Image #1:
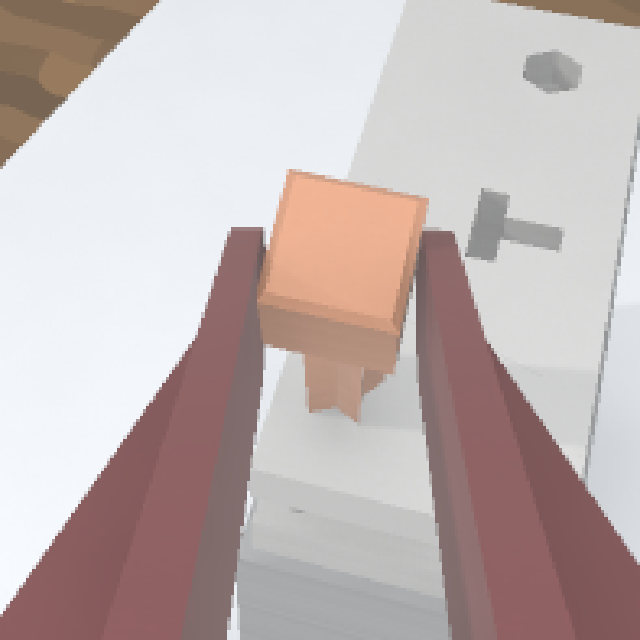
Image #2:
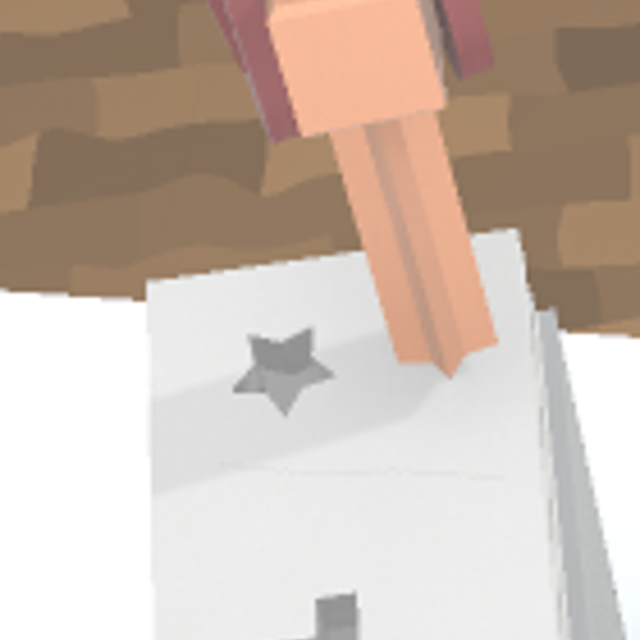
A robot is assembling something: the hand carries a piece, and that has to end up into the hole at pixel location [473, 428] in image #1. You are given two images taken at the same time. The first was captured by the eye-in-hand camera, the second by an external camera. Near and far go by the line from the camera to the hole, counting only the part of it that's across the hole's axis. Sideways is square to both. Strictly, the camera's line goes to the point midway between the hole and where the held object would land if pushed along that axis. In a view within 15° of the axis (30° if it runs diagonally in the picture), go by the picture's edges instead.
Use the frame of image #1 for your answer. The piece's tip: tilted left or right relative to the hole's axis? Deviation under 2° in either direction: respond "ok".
ok
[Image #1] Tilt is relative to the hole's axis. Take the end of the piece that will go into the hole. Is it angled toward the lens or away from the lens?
Away from the lens
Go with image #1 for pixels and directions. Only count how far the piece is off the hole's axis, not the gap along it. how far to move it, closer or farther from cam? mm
closer, 3.3 mm
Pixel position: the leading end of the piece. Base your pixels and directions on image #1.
x=341, y=384
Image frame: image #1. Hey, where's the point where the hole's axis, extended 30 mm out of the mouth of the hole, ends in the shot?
x=495, y=298
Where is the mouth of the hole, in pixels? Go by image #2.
x=282, y=368
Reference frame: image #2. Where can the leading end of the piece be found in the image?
x=447, y=342
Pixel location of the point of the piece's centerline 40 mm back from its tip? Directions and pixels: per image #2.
x=369, y=69
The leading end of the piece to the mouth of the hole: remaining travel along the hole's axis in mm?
1.8 mm
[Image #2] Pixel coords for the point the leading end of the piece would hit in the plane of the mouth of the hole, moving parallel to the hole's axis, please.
x=449, y=350
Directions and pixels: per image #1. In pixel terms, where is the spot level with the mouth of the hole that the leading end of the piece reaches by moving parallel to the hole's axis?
x=340, y=391
